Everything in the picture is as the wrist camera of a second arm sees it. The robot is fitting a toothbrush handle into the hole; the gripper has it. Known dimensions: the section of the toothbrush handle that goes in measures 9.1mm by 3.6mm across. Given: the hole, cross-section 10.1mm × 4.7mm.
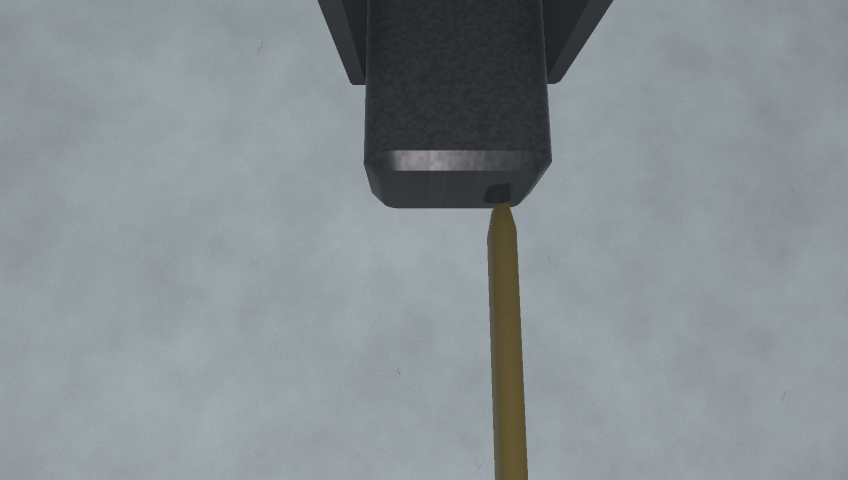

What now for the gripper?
It's lined up and straight, so guide it straight in.

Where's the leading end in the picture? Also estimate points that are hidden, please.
(500, 208)

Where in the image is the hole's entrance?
(499, 194)

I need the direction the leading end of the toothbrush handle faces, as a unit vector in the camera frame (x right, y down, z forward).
[0.00, -0.98, 0.22]

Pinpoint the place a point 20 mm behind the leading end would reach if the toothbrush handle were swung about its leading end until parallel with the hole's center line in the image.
(505, 339)

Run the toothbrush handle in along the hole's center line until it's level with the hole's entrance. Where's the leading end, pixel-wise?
(499, 194)
